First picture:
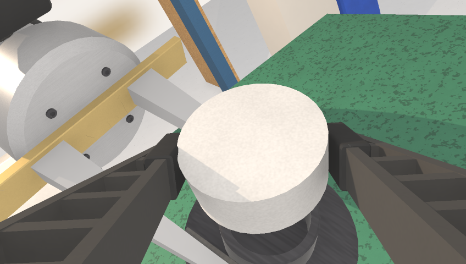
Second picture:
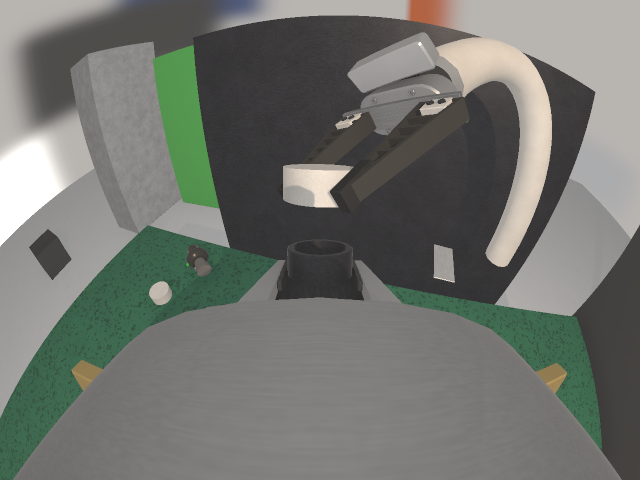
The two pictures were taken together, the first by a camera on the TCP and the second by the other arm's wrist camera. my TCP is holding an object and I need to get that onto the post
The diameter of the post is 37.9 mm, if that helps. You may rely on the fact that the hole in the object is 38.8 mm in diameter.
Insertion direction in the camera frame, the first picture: [0.09, 0.62, 0.78]
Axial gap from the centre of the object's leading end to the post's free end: 27.8 mm
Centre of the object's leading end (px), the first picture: (259, 170)

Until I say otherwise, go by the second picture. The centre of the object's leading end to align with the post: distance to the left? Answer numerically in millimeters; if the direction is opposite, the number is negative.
0.6
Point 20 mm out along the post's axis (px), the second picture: (320, 212)
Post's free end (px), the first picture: (268, 213)
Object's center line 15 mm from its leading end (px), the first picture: (250, 140)

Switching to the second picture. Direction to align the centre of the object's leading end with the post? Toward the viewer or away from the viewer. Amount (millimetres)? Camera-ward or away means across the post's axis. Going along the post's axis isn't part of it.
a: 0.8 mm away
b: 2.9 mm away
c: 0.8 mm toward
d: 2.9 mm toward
b

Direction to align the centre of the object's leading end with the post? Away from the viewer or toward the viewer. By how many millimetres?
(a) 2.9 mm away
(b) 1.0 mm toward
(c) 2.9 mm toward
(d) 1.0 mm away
a
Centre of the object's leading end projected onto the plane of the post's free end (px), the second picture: (321, 248)
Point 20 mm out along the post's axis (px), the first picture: (268, 186)
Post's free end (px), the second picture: (320, 246)
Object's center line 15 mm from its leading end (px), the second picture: (322, 171)
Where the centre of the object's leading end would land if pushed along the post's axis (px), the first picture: (261, 210)
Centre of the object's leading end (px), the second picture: (321, 198)
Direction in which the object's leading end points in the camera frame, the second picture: [-0.03, 0.93, 0.36]

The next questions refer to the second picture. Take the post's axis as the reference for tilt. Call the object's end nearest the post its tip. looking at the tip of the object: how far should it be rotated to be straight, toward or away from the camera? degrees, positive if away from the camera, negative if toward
-8°
